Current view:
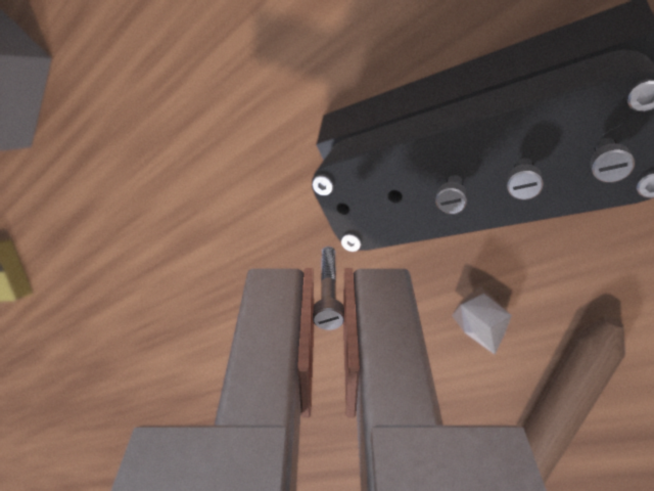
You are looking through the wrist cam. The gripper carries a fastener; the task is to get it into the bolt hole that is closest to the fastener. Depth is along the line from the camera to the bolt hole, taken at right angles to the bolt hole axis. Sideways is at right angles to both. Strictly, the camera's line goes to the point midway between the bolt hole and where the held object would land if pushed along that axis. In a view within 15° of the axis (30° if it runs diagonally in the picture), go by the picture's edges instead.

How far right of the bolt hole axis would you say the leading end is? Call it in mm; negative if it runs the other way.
2

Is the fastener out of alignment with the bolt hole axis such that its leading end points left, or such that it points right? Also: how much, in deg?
17° left

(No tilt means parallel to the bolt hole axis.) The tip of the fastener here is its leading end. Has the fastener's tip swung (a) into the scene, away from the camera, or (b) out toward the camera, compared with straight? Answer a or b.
a

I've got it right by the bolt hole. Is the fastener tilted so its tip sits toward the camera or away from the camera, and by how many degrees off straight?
Tip away from the camera, 7°

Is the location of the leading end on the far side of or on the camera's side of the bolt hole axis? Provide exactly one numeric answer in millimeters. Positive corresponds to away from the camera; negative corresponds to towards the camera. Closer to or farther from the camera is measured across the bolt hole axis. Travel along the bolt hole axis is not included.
1

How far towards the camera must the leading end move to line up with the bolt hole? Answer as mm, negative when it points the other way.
1

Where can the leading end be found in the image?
(328, 251)

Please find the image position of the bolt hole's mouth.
(343, 208)

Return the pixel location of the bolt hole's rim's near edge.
(345, 203)

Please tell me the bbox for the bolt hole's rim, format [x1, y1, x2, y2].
[336, 202, 349, 214]

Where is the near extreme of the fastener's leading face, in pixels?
(331, 246)

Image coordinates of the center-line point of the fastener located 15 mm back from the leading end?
(328, 289)

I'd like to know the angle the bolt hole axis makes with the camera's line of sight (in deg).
37

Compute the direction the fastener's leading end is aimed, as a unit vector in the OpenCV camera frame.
[0.00, -0.63, 0.78]

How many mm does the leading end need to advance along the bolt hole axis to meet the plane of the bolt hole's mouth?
19 mm

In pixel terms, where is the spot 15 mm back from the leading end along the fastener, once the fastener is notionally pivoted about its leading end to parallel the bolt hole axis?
(310, 287)

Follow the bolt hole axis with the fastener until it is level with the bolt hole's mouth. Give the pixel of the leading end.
(347, 214)
